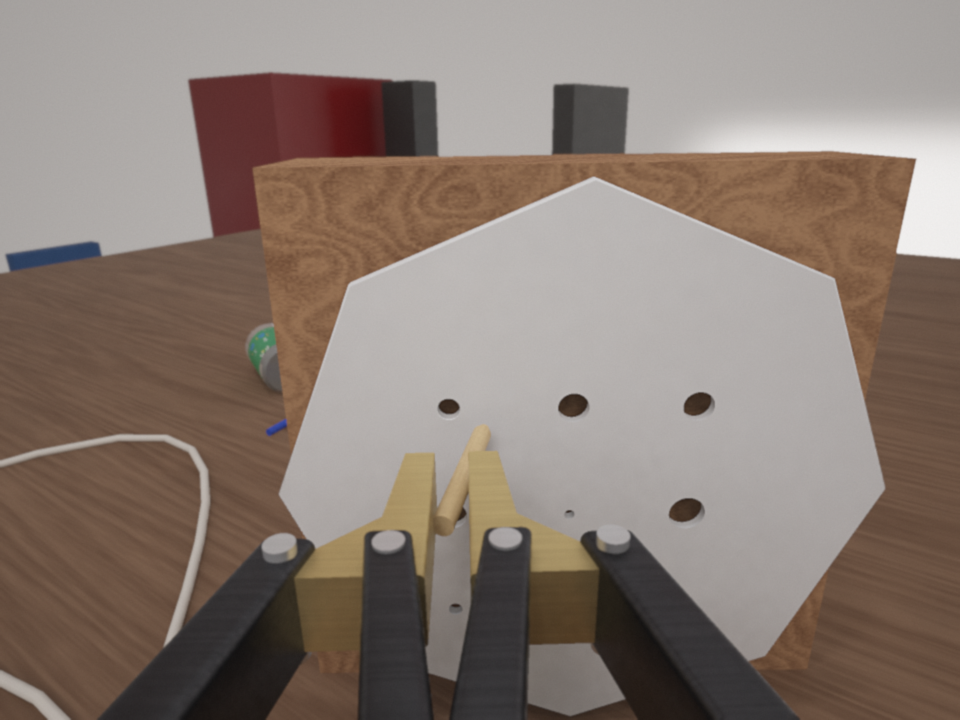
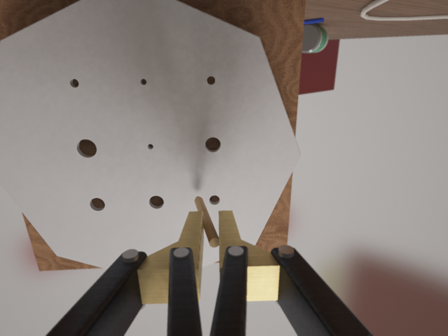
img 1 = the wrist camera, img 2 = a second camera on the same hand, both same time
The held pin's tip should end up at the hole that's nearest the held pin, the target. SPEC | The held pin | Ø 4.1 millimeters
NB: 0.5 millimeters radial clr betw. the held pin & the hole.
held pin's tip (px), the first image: (484, 428)
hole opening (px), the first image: (448, 409)
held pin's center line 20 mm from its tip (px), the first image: (464, 475)
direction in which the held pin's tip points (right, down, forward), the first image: [0.20, -0.35, 0.92]
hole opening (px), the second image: (214, 200)
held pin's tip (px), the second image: (197, 198)
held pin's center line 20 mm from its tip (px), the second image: (205, 219)
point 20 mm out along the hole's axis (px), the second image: (215, 221)
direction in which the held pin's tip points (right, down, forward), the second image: [-0.25, -0.35, 0.91]
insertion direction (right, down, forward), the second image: [-0.05, -0.36, 0.93]
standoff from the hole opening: 0.4 cm
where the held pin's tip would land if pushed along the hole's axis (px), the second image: (198, 194)
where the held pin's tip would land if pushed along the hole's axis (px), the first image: (484, 421)
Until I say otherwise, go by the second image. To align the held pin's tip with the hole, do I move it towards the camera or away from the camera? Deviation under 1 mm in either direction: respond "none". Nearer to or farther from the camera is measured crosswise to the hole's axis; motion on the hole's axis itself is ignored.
away
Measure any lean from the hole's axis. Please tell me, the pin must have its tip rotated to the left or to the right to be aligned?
To the right.
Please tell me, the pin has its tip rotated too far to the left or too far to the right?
Too far to the left.
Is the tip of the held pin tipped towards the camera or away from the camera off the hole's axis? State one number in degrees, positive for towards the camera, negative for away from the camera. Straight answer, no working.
-1
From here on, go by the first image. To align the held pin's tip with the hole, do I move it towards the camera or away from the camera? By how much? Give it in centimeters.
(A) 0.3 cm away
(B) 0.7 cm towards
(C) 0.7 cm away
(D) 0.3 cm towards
D
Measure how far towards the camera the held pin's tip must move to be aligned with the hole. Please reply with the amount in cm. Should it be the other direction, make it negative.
+0.3
